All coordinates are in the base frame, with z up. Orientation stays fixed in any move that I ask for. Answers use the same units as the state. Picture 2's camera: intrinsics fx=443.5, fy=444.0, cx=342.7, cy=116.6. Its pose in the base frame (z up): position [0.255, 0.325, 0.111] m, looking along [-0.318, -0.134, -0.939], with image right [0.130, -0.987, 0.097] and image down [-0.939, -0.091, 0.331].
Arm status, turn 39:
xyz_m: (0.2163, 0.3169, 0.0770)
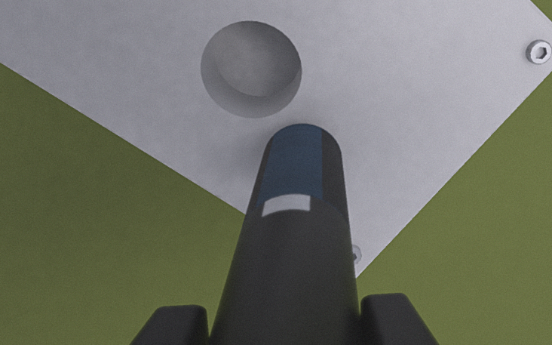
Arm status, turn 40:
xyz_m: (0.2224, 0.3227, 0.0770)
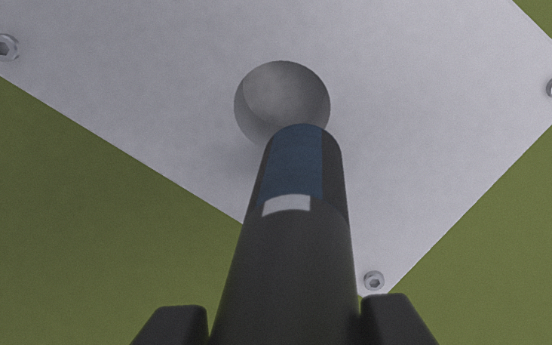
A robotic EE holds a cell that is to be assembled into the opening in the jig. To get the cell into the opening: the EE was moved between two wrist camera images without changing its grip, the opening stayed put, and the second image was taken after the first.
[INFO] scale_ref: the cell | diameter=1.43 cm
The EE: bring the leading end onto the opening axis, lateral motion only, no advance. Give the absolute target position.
(0.2313, 0.3272, 0.0770)
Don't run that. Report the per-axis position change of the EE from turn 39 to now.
(0.0061, 0.0058, 0.0000)
